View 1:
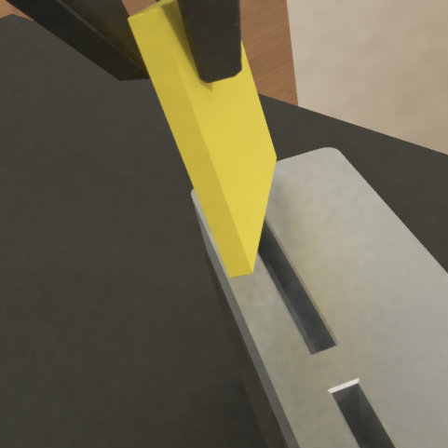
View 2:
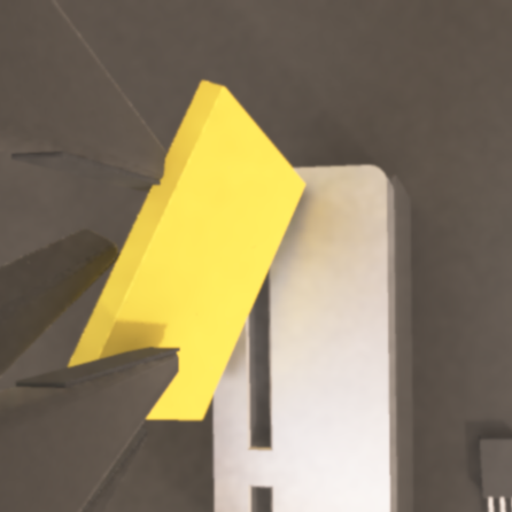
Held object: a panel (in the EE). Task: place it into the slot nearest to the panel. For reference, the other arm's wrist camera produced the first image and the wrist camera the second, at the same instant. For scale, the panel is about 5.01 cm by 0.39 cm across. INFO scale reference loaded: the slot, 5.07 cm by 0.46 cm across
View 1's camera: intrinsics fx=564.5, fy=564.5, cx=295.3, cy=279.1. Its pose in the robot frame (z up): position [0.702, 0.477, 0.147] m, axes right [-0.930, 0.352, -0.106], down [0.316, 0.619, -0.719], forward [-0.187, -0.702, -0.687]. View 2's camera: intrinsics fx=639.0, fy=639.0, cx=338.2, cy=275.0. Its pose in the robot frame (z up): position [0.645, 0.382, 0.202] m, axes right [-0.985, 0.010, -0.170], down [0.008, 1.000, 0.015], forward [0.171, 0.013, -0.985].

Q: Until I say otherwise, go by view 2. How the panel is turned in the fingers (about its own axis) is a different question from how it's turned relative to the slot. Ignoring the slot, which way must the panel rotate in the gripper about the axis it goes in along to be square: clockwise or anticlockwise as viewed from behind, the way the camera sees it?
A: anticlockwise
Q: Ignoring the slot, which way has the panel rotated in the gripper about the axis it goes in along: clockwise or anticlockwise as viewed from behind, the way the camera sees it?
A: clockwise
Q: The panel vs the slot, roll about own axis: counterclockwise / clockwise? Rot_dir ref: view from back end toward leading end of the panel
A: clockwise
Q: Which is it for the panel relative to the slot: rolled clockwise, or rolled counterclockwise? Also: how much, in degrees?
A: 21.4° clockwise
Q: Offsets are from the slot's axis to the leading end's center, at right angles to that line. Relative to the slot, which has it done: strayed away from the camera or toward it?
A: toward
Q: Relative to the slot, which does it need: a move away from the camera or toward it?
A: away
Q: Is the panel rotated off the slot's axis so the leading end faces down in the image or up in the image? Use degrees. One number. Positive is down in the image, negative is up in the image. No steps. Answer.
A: 14.3
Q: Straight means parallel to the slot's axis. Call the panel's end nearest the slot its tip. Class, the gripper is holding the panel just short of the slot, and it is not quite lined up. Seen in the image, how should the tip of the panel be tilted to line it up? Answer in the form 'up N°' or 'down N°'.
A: up 14.3°
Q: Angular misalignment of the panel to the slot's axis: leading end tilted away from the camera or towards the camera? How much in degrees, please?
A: 1.6° towards
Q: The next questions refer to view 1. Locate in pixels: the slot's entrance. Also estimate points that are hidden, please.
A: (273, 257)
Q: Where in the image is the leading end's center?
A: (257, 207)
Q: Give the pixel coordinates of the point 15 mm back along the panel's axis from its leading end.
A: (233, 134)
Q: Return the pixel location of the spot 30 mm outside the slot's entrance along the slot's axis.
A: (248, 117)
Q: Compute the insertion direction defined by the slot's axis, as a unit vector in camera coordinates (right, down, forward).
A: [0.11, 0.72, 0.69]
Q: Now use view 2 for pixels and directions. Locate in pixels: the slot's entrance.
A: (258, 327)
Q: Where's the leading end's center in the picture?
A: (247, 295)
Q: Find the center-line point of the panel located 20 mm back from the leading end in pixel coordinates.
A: (201, 273)
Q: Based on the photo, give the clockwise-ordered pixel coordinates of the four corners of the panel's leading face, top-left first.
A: (289, 178), (306, 184), (202, 419), (185, 411)
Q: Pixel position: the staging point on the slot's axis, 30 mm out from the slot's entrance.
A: (204, 344)
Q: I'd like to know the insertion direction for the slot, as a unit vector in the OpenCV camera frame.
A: [0.17, -0.01, 0.99]
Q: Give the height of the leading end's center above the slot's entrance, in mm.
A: 7.6
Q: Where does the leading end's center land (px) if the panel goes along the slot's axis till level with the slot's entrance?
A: (258, 294)
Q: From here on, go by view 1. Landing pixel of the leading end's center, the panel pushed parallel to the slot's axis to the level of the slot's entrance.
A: (263, 237)
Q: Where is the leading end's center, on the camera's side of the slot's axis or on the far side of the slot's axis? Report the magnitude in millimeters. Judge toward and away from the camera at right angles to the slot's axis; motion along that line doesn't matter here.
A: 6.7 mm to the far side
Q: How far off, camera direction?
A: 6.7 mm too far from the camera.
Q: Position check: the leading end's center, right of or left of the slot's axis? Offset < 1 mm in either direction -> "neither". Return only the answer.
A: left
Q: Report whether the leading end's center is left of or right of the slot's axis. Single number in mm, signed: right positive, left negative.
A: -1.3
